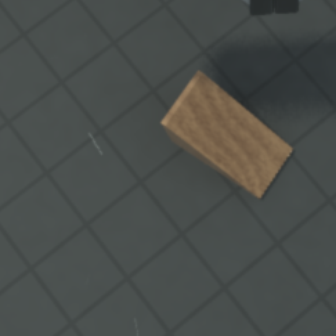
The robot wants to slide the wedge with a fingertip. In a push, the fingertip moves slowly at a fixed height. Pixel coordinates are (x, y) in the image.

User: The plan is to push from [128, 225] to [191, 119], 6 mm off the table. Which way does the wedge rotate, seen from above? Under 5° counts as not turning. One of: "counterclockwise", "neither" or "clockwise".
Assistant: clockwise
